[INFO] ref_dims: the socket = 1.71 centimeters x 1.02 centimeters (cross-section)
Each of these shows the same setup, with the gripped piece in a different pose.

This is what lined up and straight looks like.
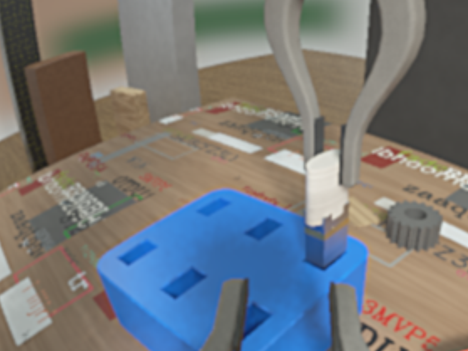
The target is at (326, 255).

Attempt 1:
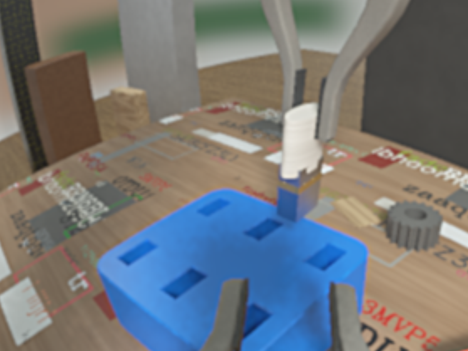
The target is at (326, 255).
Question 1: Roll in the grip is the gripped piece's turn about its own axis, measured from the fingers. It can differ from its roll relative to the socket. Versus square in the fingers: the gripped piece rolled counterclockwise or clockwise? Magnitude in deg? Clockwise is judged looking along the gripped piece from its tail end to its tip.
counterclockwise, 7°
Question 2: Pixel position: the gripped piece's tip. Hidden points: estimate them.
(297, 210)
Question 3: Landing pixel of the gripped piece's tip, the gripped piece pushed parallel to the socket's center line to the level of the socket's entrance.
(298, 243)

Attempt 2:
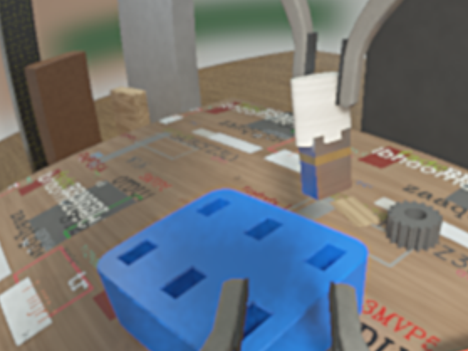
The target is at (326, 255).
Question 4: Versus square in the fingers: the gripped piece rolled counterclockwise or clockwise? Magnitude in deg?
clockwise, 18°
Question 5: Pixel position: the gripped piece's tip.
(327, 190)
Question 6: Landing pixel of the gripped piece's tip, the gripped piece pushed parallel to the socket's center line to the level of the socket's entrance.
(325, 255)
